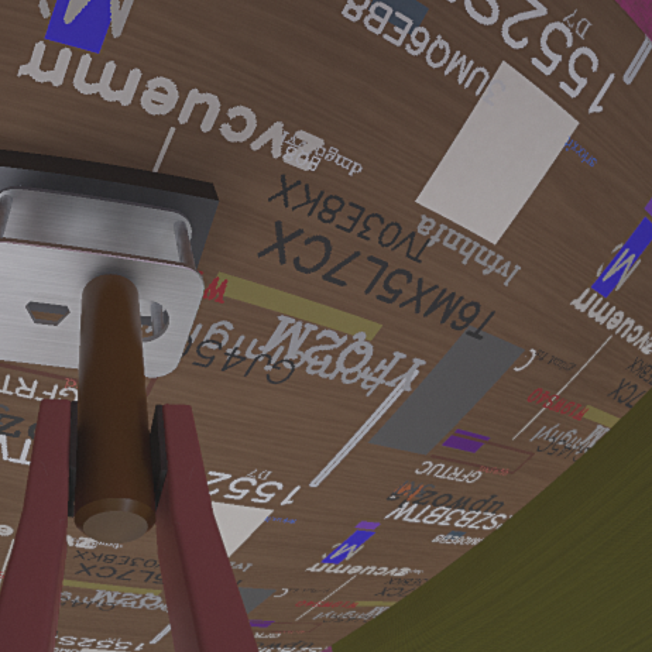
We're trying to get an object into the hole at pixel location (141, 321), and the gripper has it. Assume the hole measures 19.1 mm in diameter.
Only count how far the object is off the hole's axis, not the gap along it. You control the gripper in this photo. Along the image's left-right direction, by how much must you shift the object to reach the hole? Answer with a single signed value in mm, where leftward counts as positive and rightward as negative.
-10 mm
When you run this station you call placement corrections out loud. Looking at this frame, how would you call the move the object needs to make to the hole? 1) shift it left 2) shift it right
2
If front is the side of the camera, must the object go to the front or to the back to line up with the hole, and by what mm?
To the back, 14 mm.
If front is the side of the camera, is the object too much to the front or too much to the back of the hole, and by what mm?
Too much to the front, 14 mm.
